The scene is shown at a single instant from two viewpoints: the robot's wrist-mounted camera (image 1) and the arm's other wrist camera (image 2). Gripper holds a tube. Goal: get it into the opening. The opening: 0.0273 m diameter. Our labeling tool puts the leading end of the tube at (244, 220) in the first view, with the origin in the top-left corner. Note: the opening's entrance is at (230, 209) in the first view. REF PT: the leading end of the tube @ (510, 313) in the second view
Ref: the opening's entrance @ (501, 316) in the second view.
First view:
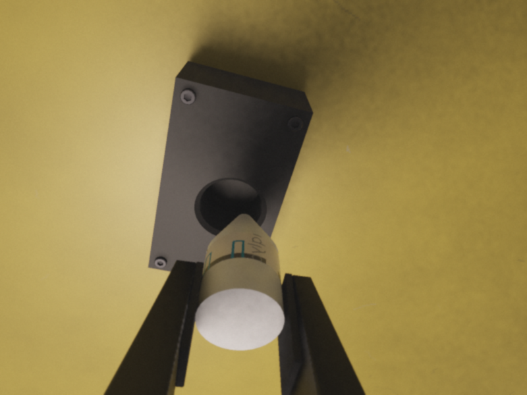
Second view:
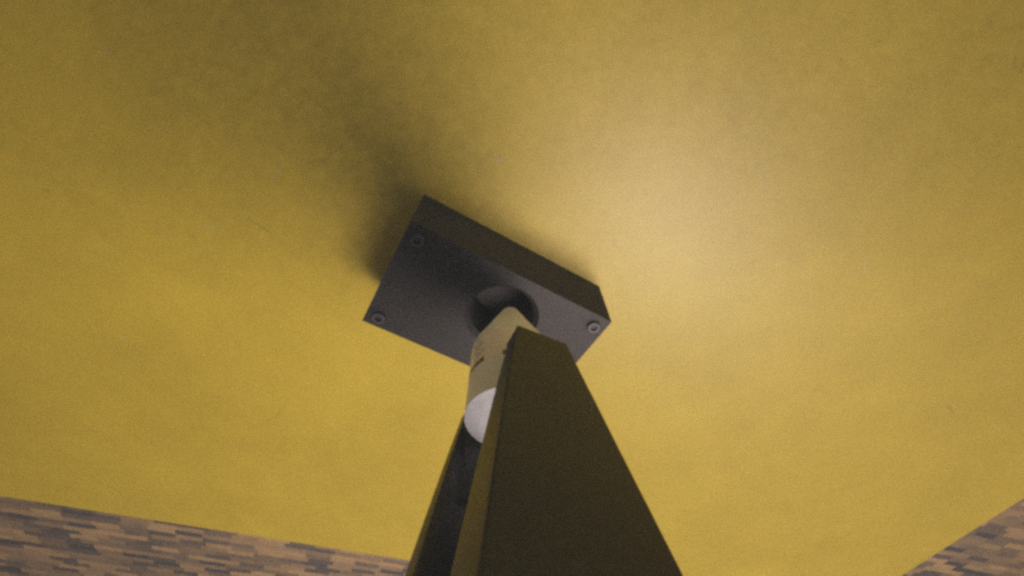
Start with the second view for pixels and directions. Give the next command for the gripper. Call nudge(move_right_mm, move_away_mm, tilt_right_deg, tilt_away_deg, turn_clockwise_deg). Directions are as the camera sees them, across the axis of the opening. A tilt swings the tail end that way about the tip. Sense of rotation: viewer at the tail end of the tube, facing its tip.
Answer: nudge(-3.5, 5.2, 0, 0, 0)
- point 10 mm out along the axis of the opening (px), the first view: (229, 222)
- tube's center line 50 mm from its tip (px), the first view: (240, 311)
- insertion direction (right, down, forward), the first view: [-0.02, -0.51, 0.86]
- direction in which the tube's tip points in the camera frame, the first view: [-0.02, -0.51, 0.86]
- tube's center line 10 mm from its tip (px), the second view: (510, 329)
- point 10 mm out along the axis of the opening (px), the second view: (501, 331)
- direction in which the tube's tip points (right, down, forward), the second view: [0.00, -0.52, 0.86]
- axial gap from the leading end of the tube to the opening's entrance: 0.52 cm
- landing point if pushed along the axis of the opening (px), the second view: (510, 306)
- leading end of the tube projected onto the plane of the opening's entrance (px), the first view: (244, 213)
